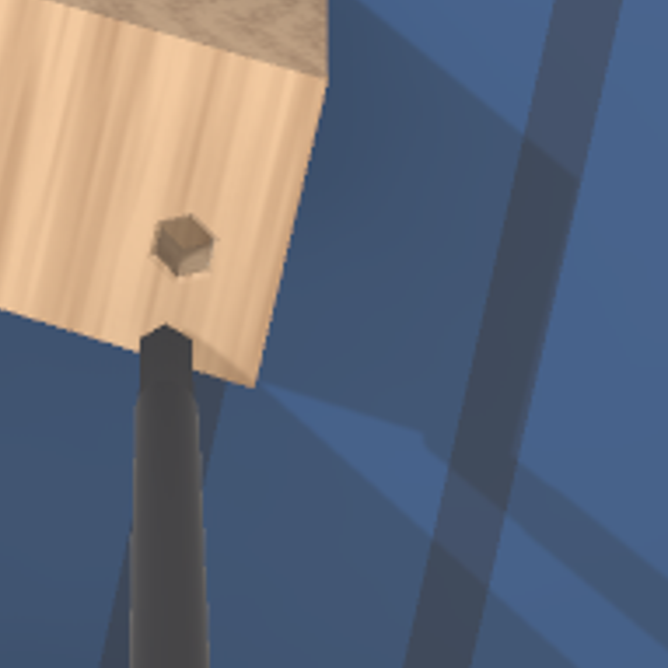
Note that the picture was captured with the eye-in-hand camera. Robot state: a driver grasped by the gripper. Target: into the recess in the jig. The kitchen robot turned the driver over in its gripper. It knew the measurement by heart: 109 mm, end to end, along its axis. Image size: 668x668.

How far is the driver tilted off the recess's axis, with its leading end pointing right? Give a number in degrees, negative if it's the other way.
-5
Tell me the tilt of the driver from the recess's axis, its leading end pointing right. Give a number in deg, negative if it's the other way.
-5
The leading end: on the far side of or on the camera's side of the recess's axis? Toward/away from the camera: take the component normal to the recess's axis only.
far side
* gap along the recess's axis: 1.6 mm
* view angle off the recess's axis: 24°
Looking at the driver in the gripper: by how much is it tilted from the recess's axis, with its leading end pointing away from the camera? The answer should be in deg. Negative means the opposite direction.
3
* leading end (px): (165, 351)
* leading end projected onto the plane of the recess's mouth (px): (167, 342)
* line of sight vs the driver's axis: 25°
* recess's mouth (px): (184, 249)
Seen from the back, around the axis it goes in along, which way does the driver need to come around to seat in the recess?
Clockwise
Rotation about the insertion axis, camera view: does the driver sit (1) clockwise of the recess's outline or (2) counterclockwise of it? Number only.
2
